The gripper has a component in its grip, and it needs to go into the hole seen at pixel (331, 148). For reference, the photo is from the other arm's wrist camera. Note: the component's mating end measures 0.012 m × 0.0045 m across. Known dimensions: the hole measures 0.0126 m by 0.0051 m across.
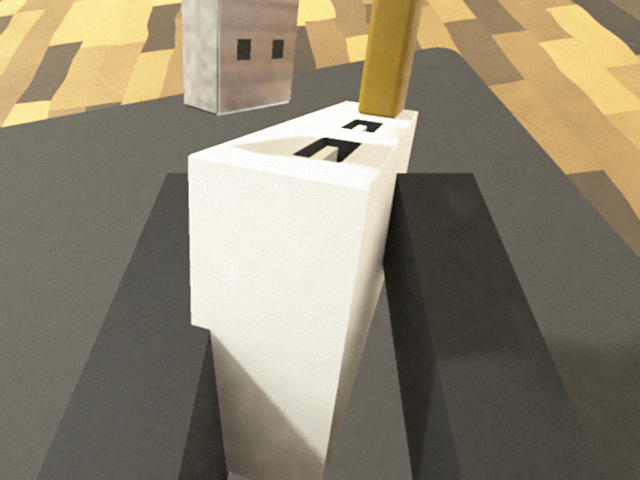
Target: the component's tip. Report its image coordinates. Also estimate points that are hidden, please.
(241, 104)

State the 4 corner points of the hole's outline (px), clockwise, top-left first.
(290, 154), (323, 136), (363, 142), (340, 163)

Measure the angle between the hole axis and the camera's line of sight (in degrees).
78°

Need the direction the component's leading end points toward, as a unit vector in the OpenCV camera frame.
[-0.13, 0.86, 0.49]

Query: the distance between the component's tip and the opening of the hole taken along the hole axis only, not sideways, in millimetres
3.7 mm

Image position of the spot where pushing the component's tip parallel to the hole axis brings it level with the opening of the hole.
(240, 139)

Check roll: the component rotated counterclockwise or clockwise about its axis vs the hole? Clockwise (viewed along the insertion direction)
clockwise

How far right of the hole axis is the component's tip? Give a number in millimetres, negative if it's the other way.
-10.0

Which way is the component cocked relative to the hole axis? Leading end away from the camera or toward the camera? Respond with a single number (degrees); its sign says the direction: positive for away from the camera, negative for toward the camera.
5

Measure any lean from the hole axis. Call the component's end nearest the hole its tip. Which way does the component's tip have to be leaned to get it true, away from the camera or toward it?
Toward

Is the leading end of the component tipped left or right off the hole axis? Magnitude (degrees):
left, 1°
